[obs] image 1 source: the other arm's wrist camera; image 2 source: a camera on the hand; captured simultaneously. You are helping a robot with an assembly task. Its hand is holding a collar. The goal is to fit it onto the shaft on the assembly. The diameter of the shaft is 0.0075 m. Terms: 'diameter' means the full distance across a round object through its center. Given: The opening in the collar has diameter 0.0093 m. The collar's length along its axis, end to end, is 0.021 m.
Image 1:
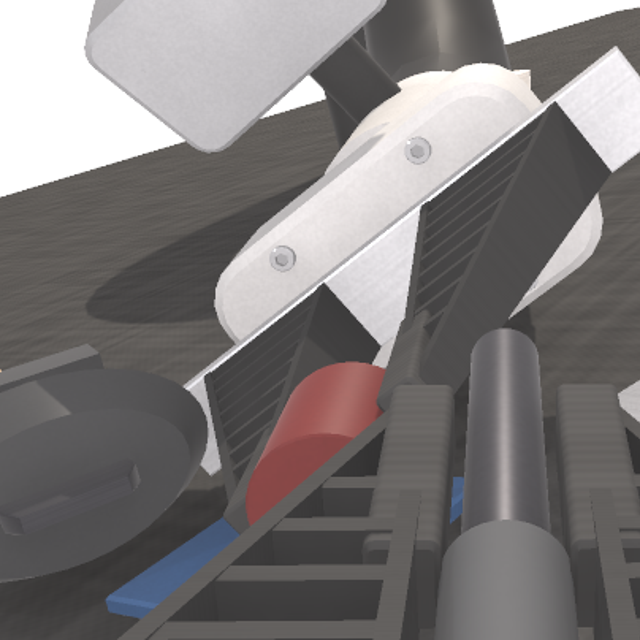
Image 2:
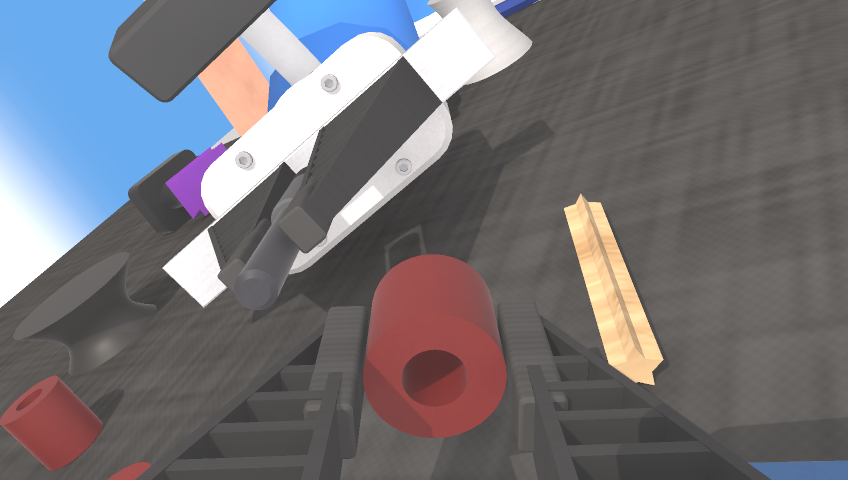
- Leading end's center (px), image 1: (328,510)
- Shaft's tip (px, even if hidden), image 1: (504,354)
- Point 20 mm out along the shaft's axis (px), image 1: (504,287)
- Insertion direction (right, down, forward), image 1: [0.01, 0.35, -0.94]
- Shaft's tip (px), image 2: (254,292)
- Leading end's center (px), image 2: (432,308)
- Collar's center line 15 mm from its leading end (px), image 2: (433,355)
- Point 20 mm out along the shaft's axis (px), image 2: (223,348)
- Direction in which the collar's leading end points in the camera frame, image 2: [-0.01, -0.37, 0.93]
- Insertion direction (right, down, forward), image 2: [-0.01, -0.32, 0.95]
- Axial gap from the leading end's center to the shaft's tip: 1.8 mm
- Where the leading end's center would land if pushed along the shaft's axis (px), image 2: (432,304)
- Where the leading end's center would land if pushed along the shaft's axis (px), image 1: (326,518)
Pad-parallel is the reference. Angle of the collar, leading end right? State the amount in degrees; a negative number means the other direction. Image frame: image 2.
0
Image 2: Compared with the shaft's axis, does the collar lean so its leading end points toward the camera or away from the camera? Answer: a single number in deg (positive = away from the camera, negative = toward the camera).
-3
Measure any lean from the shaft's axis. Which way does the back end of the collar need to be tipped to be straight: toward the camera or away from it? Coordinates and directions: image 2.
The back end needs to be tipped toward the camera.
